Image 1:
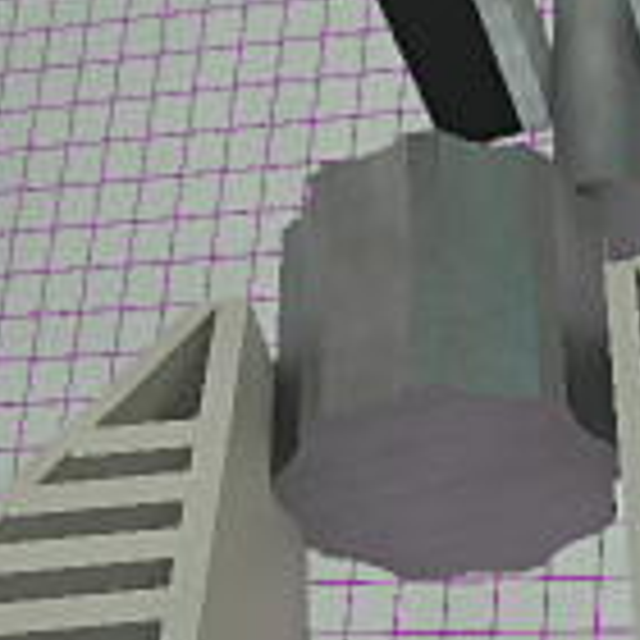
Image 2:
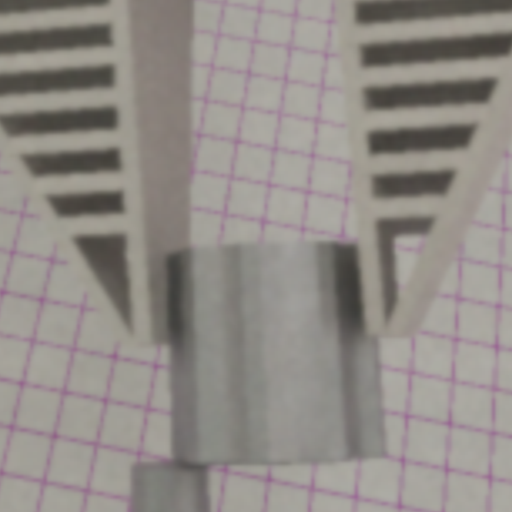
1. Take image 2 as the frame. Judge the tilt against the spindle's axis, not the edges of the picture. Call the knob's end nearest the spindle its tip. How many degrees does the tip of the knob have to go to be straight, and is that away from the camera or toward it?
3°, away from the camera
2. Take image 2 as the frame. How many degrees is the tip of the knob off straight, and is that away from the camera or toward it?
3°, toward the camera
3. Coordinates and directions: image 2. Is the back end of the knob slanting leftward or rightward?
It slants leftward.
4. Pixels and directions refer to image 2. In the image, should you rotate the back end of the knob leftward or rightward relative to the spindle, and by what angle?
Rightward, 2°
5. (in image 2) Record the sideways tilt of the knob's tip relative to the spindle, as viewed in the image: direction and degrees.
Right, 2°
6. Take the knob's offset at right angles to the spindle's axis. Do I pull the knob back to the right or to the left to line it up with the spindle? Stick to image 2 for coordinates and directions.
left
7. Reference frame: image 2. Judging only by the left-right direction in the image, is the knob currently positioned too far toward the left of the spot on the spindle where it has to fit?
No
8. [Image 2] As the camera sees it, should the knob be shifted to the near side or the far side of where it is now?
the far side
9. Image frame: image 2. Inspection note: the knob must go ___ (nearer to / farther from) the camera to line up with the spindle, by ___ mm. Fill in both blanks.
Farther from, 2 mm
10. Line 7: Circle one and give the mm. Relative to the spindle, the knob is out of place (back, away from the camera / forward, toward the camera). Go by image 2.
Forward, toward the camera, 2 mm
